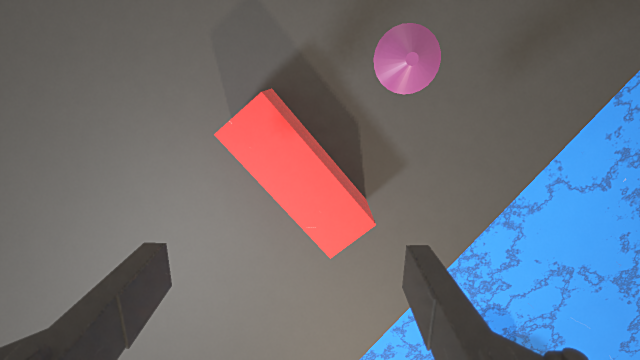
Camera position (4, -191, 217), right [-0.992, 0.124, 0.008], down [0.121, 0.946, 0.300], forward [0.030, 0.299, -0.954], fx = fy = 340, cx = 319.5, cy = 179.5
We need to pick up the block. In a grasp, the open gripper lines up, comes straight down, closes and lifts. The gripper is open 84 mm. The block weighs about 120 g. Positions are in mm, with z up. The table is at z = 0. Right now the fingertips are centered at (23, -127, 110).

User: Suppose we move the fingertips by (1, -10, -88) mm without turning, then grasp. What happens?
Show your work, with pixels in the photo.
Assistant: Open fingertips: (224, 170) and (366, 172)
Their height above the table: 23 mm
Way in: clear.
The fingers overlap it by 18 mm from their tips.
Width at the pads: 56 mm
Once gripped, the pads press on it about 10° from head-on.
Weight: about 120 g
Center of mass: (300, 171), 1 mm horizontally from the middle of where it's gripped
The pads can hold that.
Answer: It's held firmly, and lifts cleanly.

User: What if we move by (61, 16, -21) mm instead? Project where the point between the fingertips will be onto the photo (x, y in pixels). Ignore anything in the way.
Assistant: (159, 287)
